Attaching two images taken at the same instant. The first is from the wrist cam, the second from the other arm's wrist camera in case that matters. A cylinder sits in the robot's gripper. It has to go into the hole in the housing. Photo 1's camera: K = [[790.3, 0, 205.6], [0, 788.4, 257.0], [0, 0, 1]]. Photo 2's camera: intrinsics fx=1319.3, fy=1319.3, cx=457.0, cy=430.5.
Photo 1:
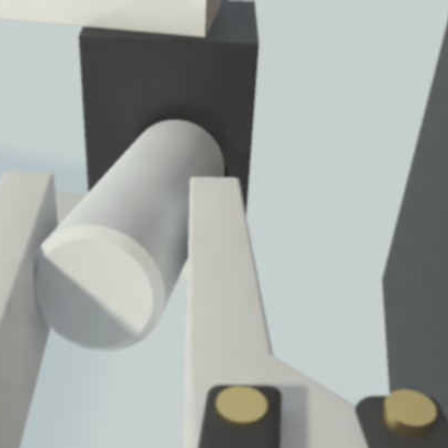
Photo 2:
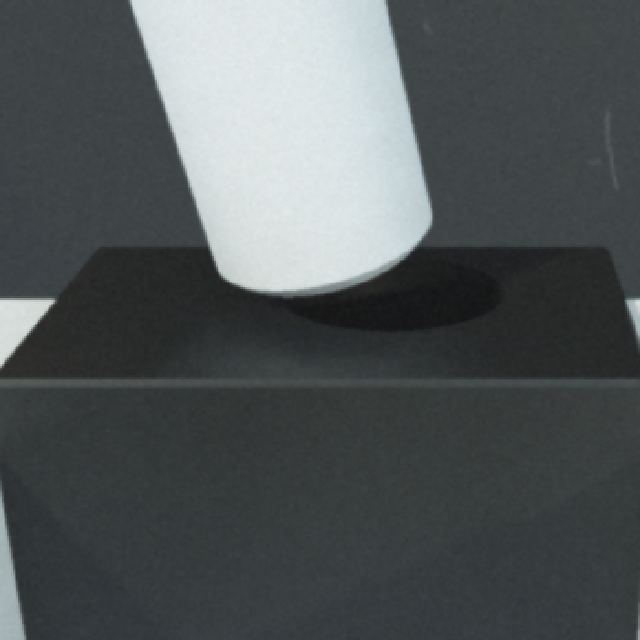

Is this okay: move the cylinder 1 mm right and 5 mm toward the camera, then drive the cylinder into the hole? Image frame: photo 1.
Not yet. That move goes the wrong way. Tilt the cylinder's rear end 9° right and 10° away from the camera, pivoting on its tip. Shift the cylinder 1 mm right and 5 mm away from the camera. Then slide it straight in.
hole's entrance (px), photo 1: (182, 179)
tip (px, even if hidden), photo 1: (178, 164)
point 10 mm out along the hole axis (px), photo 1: (179, 205)
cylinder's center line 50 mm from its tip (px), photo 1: (106, 274)
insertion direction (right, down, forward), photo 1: [0.02, -0.57, 0.82]
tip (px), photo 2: (327, 250)
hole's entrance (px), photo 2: (393, 292)
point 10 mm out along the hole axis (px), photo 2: (391, 172)
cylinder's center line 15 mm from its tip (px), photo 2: (279, 71)
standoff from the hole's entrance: 4 mm
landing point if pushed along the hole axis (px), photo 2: (329, 294)
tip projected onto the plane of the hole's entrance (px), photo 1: (179, 155)
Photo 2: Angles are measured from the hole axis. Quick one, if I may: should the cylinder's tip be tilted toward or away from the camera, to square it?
Toward
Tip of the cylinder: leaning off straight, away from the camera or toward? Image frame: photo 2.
Away
